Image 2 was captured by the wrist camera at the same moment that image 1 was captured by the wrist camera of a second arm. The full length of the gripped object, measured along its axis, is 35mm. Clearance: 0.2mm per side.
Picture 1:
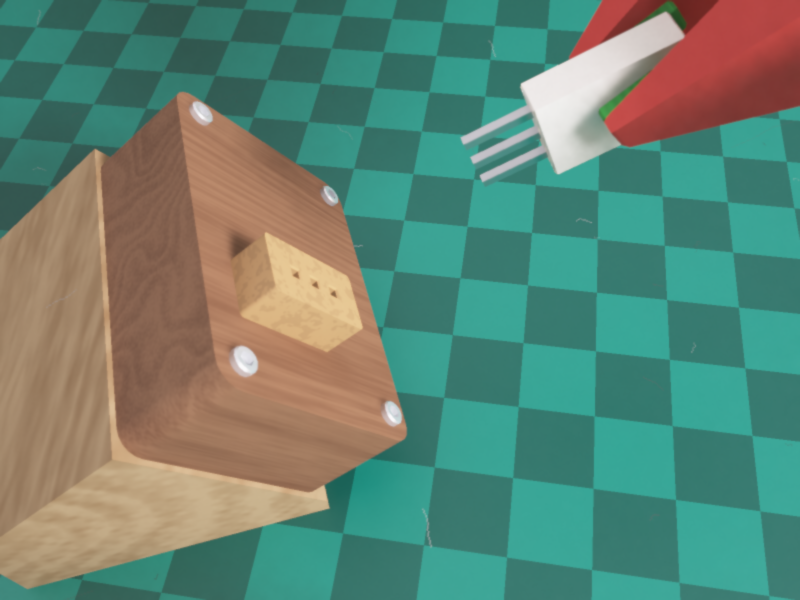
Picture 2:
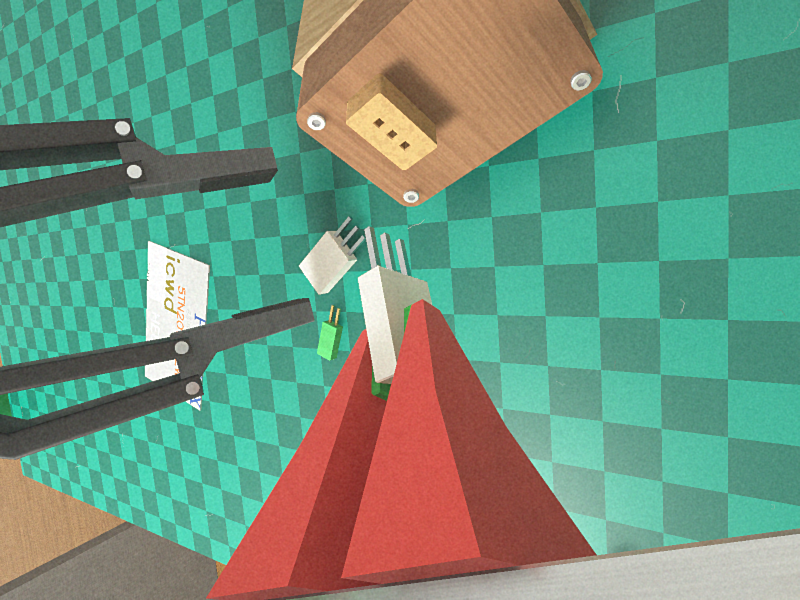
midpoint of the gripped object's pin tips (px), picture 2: (384, 235)
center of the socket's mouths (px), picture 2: (392, 134)
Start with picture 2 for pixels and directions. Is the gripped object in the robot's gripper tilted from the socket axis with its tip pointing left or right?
left
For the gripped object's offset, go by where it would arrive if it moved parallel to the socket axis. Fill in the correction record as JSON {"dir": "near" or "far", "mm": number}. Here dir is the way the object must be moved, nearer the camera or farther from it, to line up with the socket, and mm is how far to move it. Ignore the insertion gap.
{"dir": "far", "mm": 0.9}
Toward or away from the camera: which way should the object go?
Away from the camera
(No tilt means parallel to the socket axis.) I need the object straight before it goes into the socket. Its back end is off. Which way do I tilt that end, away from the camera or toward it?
Toward the camera.
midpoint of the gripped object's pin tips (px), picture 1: (473, 163)
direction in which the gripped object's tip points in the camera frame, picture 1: [-0.89, 0.41, 0.20]
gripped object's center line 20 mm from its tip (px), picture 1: (590, 106)
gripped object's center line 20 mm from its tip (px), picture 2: (400, 315)
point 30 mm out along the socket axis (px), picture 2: (393, 216)
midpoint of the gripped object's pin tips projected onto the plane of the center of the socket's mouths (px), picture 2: (384, 131)
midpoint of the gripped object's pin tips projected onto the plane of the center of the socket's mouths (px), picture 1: (308, 282)
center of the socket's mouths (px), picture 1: (315, 282)
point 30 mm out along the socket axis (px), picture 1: (446, 188)
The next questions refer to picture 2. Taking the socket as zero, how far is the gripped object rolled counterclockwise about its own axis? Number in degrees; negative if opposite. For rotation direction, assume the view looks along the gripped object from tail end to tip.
0
